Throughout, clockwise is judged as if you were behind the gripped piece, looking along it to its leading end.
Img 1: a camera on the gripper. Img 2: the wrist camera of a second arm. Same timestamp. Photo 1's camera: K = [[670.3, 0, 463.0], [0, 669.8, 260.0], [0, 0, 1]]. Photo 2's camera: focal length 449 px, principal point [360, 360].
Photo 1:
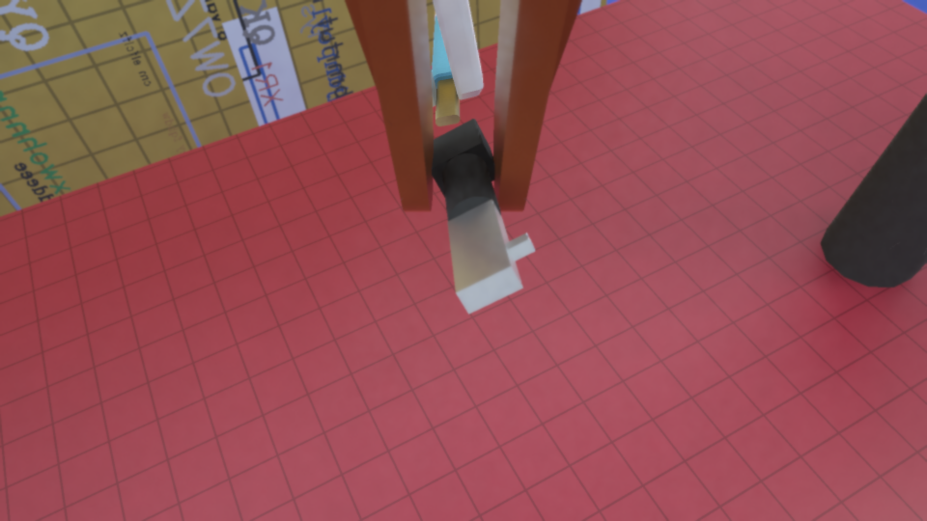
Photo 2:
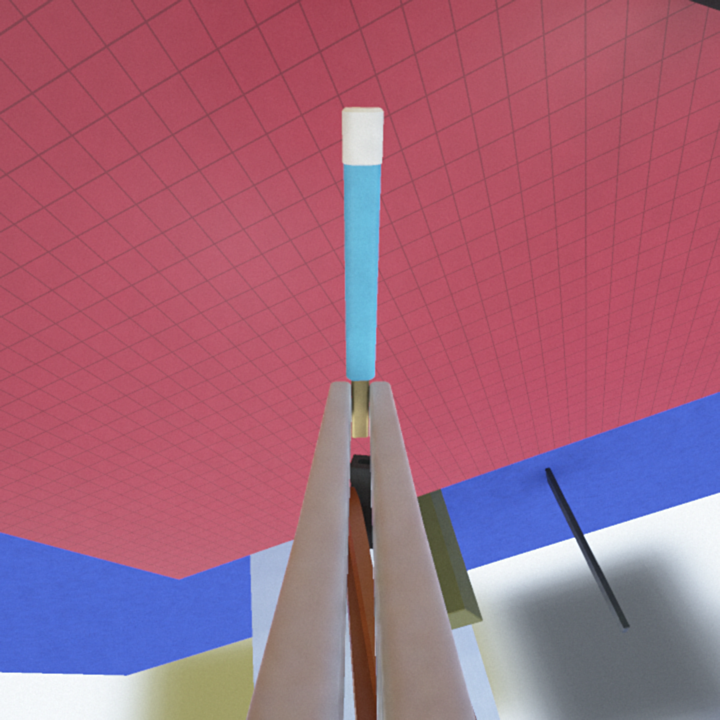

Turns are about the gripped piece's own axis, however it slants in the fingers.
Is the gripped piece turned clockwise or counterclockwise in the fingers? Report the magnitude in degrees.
counterclockwise, 27°
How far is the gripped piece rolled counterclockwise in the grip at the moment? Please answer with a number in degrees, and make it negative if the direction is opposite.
27
